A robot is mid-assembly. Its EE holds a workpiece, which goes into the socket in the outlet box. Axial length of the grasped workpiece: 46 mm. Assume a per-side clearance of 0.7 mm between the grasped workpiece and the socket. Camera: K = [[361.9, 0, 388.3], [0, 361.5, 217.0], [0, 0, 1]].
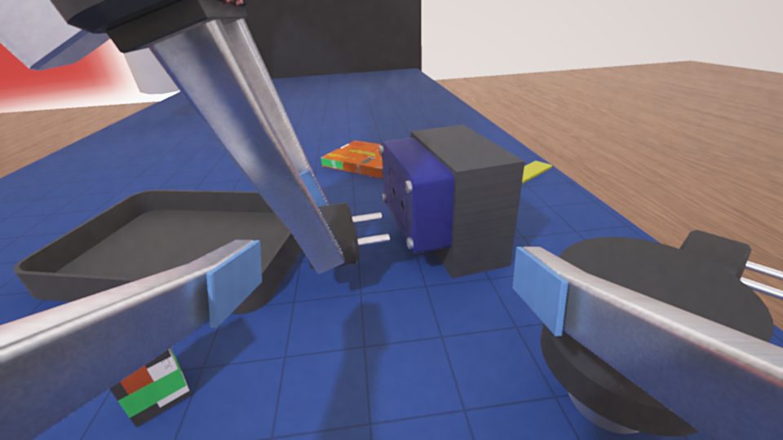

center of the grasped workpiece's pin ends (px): (385, 226)
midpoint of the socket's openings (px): (398, 198)
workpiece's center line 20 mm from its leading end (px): (352, 231)
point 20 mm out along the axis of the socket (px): (366, 204)
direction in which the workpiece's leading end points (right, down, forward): [0.97, -0.15, 0.19]
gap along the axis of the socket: 11.7 mm
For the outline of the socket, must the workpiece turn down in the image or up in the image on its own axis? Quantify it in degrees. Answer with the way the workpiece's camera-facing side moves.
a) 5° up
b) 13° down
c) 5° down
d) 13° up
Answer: d
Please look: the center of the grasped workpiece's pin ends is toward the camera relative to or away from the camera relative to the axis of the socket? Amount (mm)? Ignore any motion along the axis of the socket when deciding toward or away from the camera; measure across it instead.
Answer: Hard to tell from this view: probably between 10.0 mm toward and 2.0 mm away. A closer look or another angle would help.
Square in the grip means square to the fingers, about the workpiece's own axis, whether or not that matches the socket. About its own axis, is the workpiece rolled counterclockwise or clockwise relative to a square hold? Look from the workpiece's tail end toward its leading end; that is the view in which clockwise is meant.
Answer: clockwise
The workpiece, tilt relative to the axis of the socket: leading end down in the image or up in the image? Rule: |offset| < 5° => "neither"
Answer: neither
